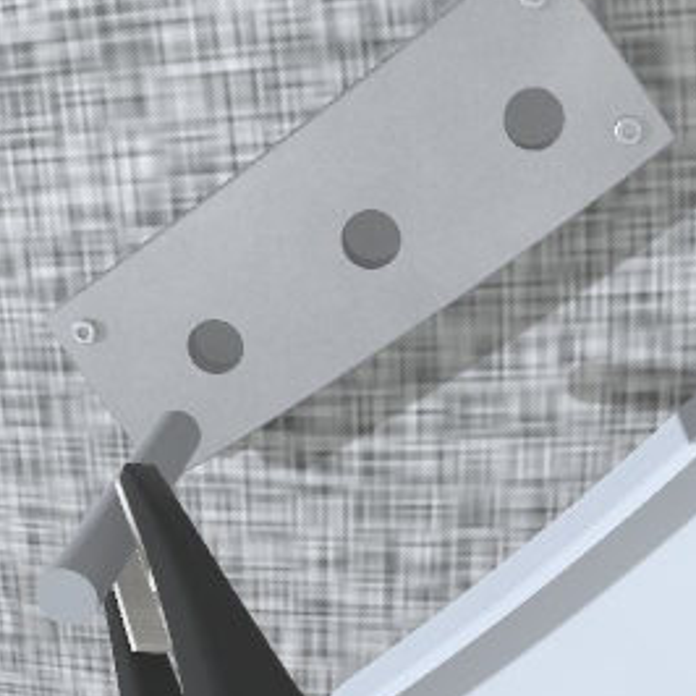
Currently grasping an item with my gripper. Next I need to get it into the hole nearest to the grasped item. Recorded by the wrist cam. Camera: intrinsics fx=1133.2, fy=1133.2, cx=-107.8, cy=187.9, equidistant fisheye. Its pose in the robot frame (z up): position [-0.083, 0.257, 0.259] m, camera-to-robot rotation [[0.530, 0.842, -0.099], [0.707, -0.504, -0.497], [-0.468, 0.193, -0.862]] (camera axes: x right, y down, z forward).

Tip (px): (176, 433)
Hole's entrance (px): (215, 347)
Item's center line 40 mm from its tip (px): (83, 573)
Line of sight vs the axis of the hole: 22.5°
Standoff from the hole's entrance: 23.9 mm
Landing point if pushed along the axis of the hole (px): (213, 375)
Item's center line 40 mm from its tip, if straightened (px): (83, 573)

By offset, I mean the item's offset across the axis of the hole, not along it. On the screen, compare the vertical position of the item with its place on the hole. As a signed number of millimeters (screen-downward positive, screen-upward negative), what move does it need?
-4.7 mm

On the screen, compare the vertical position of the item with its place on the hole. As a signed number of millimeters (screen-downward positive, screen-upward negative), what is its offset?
+4.7 mm

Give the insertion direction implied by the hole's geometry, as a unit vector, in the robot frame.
[0.00, 0.00, -1.00]

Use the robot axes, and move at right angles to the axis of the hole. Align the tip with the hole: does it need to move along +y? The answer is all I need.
Yes

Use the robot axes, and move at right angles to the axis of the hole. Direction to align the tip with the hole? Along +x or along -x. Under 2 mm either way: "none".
-x

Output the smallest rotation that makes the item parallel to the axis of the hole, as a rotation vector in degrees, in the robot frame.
[0, 0, 0]

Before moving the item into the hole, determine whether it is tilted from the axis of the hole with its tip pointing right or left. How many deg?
0.0°
